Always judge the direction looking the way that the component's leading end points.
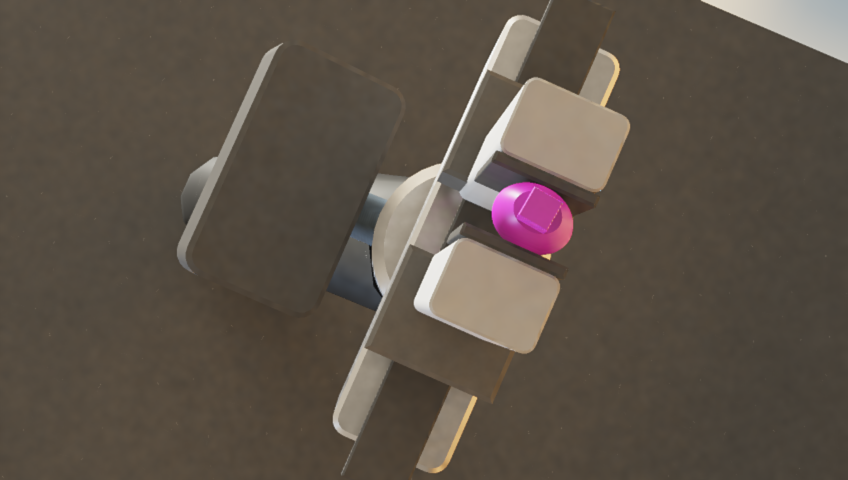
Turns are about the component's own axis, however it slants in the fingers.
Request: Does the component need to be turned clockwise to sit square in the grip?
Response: yes
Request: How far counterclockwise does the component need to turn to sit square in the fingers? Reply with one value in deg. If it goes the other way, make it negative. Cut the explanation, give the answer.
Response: -6
